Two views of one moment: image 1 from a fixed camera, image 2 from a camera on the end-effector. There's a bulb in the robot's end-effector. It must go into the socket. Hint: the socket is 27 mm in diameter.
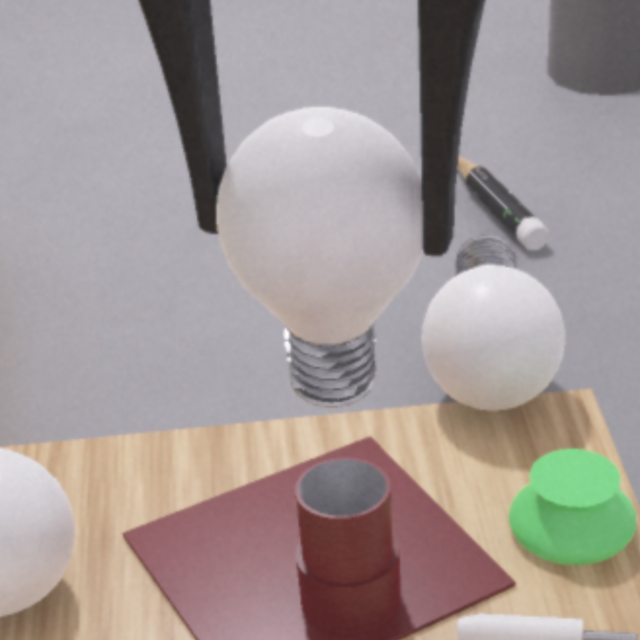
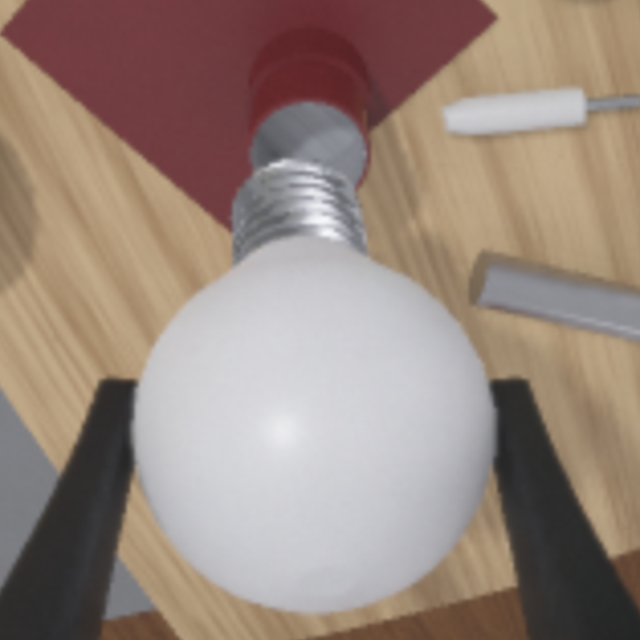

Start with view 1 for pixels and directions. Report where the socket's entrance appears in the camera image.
(342, 487)

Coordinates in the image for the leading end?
(332, 379)

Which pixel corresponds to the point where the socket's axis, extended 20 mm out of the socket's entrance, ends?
(339, 435)

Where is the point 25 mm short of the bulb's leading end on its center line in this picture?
(329, 314)

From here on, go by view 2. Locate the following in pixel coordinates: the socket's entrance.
(308, 156)

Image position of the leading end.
(296, 209)

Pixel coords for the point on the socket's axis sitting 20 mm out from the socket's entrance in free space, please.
(308, 194)

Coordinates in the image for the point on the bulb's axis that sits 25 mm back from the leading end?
(302, 290)

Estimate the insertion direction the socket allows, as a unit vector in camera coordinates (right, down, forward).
[0.00, -0.49, 0.87]

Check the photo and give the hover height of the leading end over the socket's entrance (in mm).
37

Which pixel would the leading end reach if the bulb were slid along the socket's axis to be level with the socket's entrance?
(298, 136)

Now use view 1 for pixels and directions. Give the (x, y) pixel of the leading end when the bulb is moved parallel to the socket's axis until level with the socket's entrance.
(340, 475)

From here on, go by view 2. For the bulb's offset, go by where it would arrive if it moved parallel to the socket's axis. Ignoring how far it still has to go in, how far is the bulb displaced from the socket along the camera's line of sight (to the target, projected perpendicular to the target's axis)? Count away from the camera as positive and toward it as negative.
-5 mm

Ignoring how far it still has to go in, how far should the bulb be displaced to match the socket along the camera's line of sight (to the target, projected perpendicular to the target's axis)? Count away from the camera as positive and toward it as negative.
+5 mm

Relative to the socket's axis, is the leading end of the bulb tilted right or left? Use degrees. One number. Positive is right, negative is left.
-4

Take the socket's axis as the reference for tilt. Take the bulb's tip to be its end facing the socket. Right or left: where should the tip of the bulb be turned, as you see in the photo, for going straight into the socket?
right

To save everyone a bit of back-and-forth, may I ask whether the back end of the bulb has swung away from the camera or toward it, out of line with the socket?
Away

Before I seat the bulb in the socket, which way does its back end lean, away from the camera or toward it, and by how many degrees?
Away from the camera, by 8 degrees.
